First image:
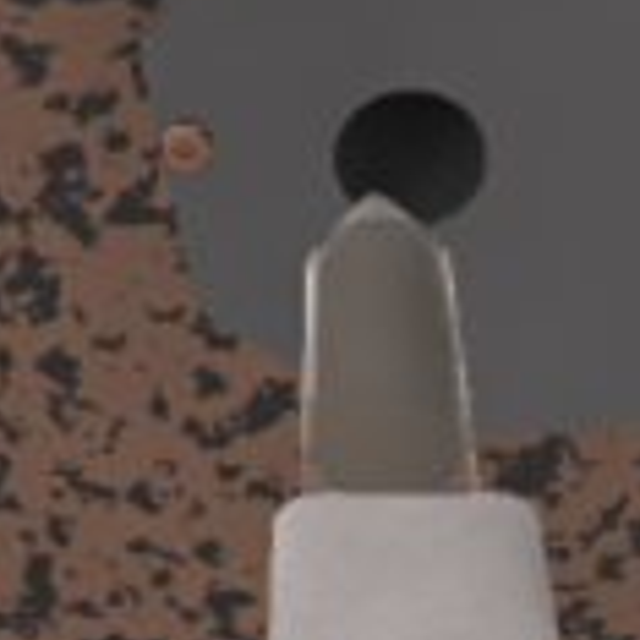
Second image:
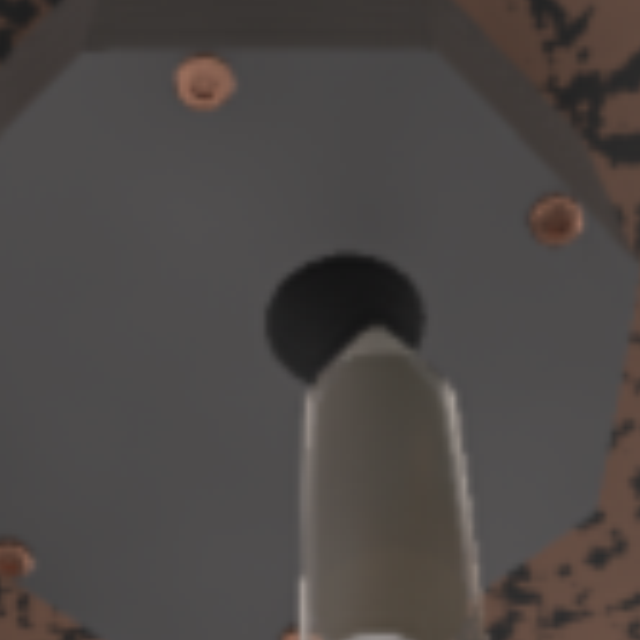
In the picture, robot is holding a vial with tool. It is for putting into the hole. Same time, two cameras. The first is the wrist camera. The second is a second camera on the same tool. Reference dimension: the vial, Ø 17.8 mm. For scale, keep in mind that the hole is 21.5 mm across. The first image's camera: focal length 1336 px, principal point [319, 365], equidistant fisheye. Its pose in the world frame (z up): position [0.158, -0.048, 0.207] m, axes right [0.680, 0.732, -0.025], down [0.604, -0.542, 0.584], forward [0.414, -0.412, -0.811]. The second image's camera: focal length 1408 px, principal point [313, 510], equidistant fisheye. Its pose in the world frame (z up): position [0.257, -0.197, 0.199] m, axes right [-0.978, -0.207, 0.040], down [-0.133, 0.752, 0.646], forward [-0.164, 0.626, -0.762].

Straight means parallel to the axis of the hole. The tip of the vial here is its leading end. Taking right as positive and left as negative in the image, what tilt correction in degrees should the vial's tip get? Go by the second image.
-2°
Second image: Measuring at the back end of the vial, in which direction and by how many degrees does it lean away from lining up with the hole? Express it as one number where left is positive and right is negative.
+2°
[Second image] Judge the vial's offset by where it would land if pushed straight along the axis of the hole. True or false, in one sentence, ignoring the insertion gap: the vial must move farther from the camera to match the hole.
True, it must move farther from the camera.
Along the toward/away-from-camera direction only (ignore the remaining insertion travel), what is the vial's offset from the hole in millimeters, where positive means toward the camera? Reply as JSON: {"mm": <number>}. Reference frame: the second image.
{"mm": 3.8}
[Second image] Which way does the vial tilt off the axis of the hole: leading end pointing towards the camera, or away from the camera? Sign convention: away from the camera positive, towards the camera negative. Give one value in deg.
2
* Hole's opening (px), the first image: [410, 160]
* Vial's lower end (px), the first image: [375, 208]
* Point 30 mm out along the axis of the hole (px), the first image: [419, 274]
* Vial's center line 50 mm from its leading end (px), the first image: [389, 468]
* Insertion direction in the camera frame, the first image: [0.02, -0.58, 0.81]
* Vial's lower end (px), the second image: [376, 343]
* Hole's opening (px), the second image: [345, 323]
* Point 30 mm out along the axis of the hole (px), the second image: [360, 464]
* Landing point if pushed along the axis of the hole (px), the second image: [369, 296]
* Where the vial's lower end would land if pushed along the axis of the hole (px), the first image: [374, 170]
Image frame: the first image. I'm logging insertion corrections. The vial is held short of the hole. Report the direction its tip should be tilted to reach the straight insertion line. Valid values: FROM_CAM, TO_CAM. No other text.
FROM_CAM
